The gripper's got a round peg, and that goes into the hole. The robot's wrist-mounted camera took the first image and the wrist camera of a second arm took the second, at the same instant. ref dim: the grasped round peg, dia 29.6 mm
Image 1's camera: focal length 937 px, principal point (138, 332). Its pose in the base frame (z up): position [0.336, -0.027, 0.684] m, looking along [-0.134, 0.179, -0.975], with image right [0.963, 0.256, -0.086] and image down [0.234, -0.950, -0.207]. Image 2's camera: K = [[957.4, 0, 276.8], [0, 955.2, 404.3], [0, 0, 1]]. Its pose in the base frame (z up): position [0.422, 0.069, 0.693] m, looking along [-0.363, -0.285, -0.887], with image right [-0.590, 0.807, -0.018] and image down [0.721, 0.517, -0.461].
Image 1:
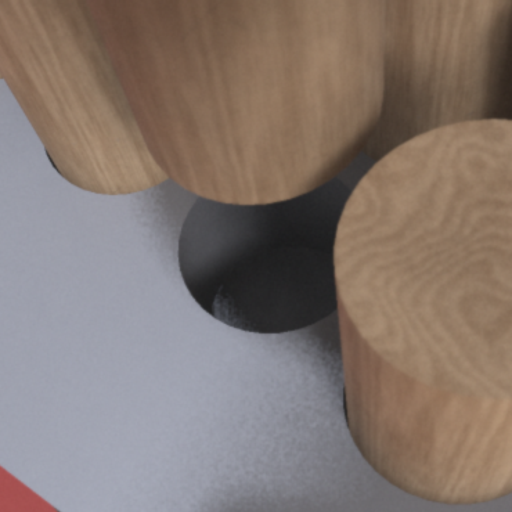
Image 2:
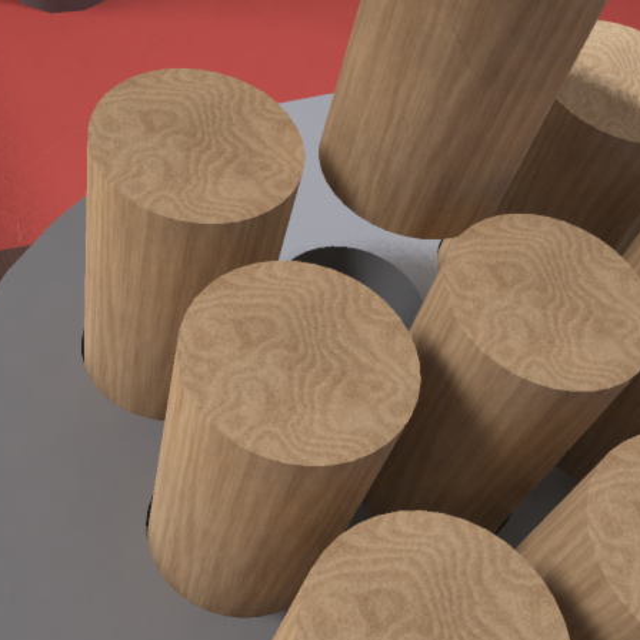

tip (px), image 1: (257, 96)
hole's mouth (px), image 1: (272, 243)
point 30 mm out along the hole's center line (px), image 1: (249, 143)
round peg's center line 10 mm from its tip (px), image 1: (248, 44)
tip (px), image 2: (410, 167)
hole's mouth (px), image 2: (350, 307)
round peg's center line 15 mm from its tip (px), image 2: (441, 91)
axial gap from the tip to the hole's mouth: 39.1 mm
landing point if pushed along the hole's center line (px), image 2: (350, 316)
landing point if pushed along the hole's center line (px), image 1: (285, 238)
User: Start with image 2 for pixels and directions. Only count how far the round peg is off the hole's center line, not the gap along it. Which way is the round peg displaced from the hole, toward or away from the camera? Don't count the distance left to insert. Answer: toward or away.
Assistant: toward
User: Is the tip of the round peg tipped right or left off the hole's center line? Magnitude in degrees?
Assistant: 0 degrees
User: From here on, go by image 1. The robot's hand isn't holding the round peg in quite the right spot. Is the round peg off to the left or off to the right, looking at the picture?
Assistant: It's off to the right.
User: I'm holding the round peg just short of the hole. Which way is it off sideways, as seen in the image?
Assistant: Right.
